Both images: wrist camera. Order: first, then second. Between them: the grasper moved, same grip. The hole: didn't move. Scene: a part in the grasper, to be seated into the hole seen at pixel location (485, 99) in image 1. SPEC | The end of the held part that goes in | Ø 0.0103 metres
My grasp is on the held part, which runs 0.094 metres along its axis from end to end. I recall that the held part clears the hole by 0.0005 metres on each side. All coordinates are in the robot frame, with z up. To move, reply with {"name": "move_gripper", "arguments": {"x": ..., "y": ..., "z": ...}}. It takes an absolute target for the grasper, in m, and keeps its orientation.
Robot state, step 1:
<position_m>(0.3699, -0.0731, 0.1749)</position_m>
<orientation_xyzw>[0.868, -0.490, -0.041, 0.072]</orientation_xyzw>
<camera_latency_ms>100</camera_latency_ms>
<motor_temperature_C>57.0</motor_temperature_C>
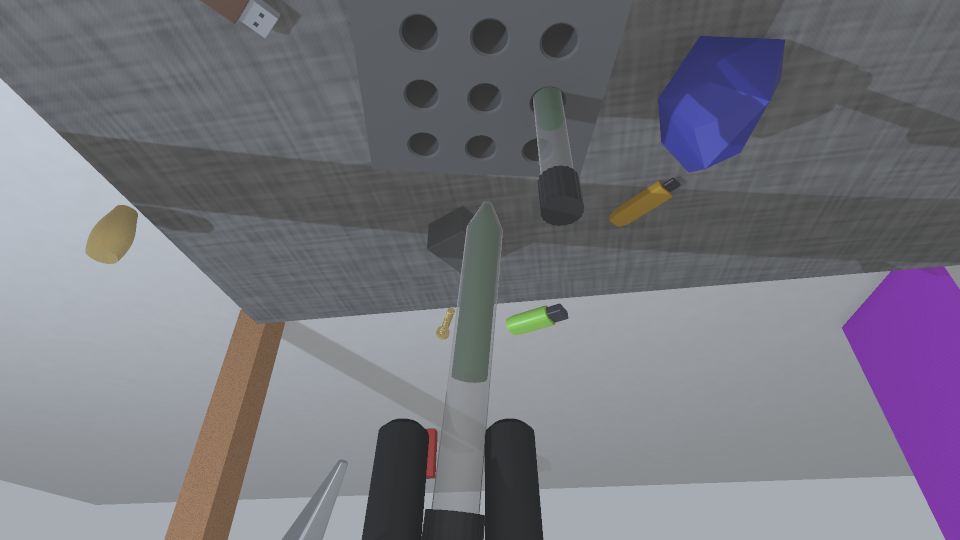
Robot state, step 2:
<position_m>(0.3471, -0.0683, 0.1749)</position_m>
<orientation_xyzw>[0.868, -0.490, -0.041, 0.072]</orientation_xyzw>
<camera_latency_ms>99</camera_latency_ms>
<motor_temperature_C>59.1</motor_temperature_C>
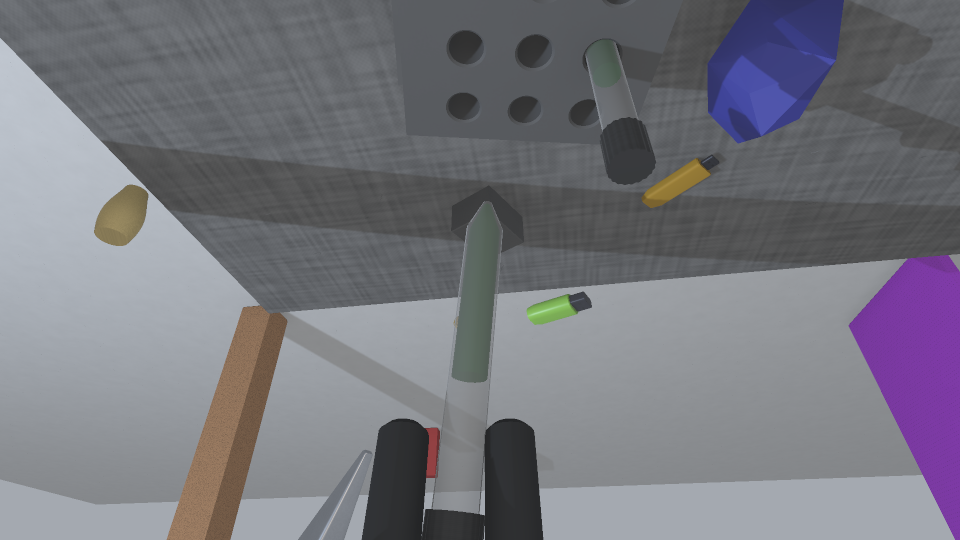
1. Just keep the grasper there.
{"name": "move_gripper", "arguments": {"x": 0.3471, "y": -0.0683, "z": 0.1749}}

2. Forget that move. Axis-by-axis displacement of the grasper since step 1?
(-0.0228, 0.0048, 0.0000)
